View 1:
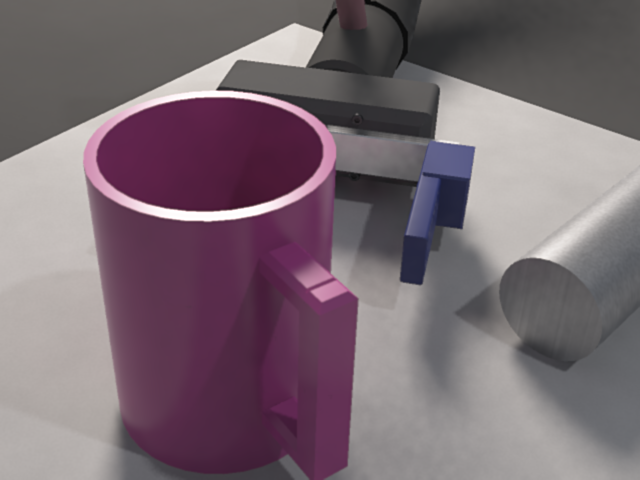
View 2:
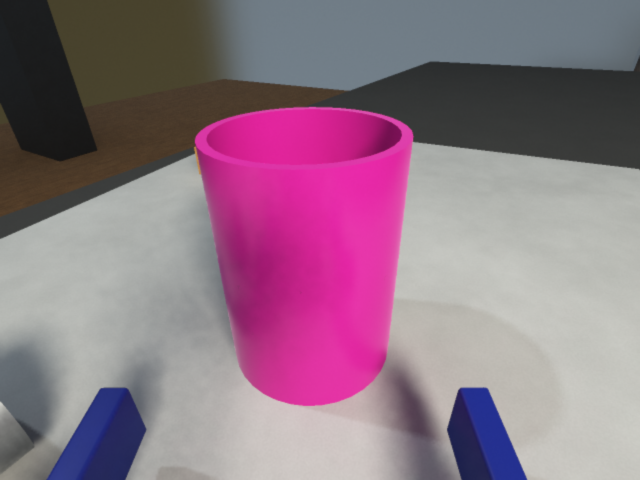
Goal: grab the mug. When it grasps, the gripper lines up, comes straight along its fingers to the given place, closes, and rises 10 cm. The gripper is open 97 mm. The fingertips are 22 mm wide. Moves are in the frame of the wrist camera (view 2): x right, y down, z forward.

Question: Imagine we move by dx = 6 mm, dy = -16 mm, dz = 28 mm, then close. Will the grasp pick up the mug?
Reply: No.
